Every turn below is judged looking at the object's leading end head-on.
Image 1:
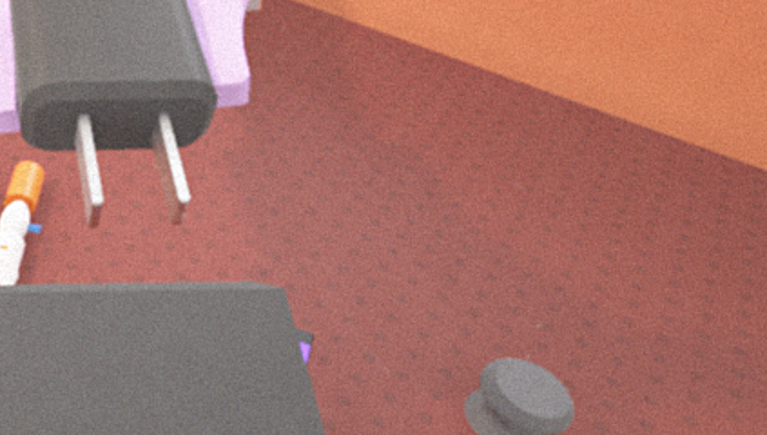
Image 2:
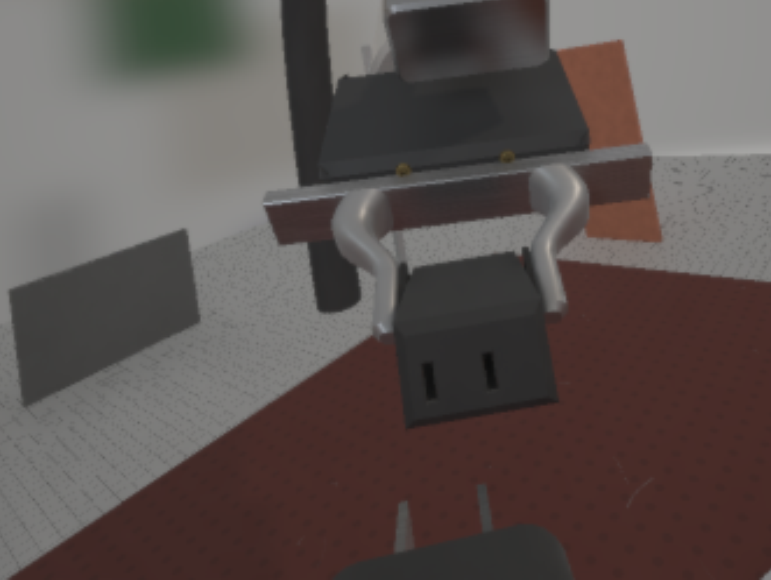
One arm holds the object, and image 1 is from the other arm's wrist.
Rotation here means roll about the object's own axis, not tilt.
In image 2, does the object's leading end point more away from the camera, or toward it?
Away
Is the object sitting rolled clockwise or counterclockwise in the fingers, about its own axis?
Clockwise
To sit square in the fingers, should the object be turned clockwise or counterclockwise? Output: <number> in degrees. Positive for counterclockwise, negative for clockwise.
10
